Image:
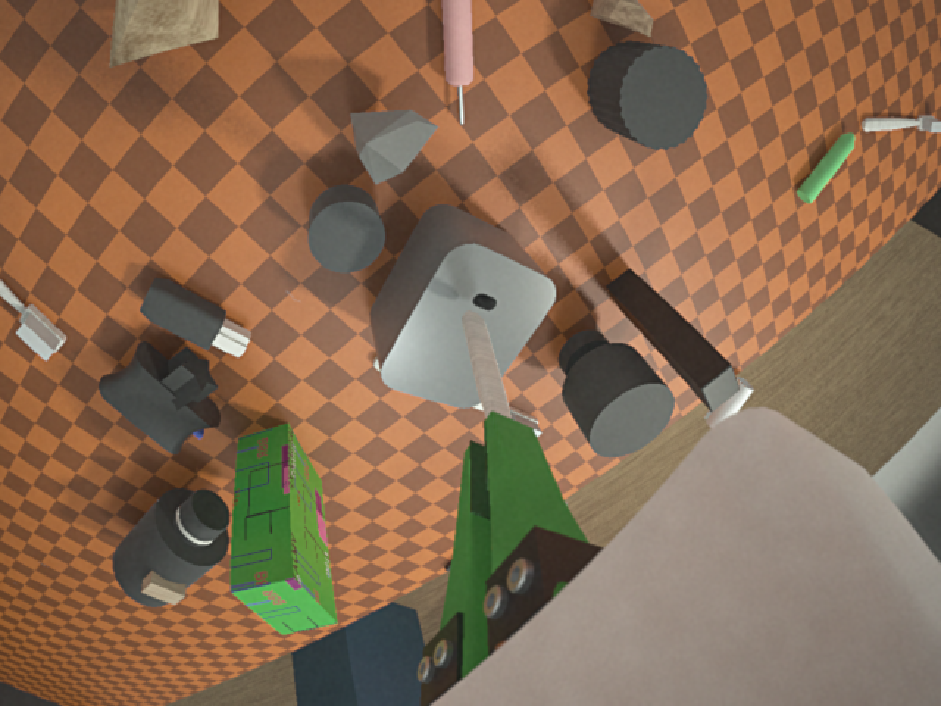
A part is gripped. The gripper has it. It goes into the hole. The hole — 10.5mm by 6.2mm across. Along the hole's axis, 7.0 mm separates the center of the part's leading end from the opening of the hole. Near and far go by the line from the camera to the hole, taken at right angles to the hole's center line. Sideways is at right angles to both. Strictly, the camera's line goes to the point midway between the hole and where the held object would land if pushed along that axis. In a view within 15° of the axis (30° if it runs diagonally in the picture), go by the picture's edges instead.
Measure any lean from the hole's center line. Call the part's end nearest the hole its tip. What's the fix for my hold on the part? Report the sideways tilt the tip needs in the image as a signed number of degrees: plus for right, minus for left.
-7.4°
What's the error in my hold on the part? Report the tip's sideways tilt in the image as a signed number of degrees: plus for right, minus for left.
7.4°
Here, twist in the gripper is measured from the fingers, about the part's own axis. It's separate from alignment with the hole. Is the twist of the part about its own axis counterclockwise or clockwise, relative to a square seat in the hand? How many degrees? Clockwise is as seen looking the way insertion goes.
Clockwise, 0.7 deg
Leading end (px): [471, 315]
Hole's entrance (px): [485, 302]
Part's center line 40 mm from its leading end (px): [490, 386]
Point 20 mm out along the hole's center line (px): [501, 329]
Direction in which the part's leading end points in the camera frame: [-0.14, -0.63, 0.77]
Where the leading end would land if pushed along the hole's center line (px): [466, 305]
